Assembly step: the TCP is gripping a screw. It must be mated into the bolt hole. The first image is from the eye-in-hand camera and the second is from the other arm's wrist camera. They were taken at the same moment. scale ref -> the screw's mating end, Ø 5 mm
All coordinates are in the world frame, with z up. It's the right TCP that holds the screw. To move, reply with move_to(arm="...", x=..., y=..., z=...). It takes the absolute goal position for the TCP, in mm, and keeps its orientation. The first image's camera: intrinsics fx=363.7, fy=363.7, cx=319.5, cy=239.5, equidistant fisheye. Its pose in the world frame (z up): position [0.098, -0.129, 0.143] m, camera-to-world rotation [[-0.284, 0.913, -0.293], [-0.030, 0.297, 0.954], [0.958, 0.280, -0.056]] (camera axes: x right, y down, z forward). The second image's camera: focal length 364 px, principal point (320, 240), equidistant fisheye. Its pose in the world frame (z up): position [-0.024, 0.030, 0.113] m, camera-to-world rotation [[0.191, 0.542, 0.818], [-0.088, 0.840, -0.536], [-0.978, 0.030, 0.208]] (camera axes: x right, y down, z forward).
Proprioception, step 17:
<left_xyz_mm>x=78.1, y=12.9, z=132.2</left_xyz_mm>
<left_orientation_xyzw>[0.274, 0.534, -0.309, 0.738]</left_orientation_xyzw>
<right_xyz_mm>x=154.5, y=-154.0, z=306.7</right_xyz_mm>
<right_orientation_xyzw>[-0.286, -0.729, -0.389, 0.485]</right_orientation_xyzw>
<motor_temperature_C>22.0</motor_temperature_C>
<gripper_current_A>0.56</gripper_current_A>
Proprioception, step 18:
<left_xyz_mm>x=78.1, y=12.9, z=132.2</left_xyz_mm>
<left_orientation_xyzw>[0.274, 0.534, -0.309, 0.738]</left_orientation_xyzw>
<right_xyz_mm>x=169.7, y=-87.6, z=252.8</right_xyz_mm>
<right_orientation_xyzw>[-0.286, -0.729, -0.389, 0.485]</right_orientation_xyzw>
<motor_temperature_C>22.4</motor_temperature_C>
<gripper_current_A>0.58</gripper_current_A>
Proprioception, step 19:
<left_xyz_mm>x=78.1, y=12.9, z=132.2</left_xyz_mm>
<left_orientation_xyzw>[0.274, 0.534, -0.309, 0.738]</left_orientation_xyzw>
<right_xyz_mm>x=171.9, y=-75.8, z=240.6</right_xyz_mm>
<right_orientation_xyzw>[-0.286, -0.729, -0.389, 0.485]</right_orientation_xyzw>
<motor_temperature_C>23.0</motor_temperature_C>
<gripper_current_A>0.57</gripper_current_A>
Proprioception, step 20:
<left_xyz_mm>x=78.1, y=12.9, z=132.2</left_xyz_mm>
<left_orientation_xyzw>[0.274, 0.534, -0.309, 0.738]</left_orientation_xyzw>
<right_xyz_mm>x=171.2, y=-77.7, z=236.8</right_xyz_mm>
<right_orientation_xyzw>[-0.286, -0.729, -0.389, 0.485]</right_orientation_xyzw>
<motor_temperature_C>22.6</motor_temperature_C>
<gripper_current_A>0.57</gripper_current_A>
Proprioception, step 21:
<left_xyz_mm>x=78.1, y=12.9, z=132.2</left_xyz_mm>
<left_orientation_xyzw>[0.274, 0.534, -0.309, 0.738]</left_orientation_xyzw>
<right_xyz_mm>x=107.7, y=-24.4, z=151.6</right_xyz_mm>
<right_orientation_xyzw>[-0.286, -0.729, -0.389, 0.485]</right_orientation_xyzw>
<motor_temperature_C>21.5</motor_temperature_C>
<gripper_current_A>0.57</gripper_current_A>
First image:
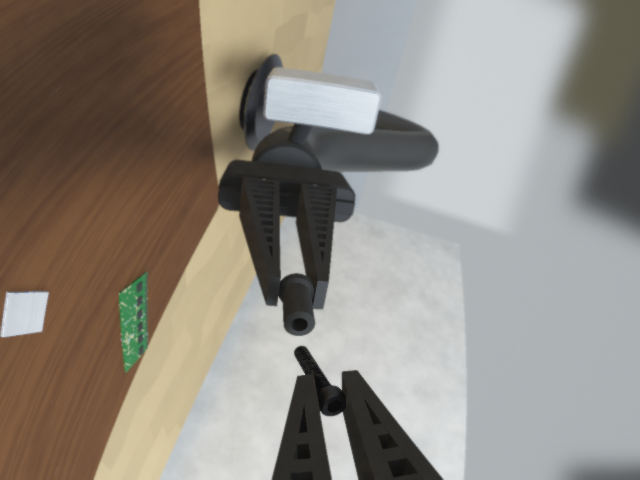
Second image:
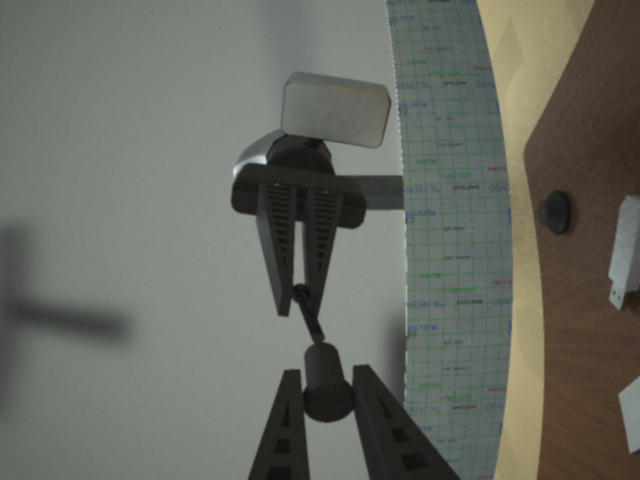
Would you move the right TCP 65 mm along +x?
move_to(arm="right", x=172.7, y=-24.4, z=151.6)
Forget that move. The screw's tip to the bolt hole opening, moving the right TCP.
move_to(arm="right", x=98.7, y=-15.9, z=148.3)
